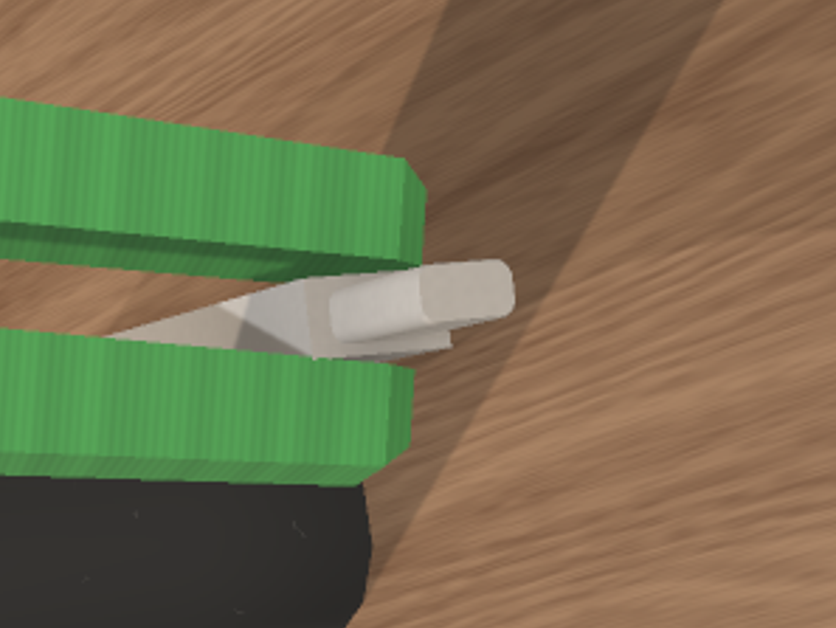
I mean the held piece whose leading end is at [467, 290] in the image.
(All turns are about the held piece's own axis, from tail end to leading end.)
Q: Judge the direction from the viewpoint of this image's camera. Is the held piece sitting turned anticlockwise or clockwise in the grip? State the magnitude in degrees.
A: anticlockwise, 11.9 deg
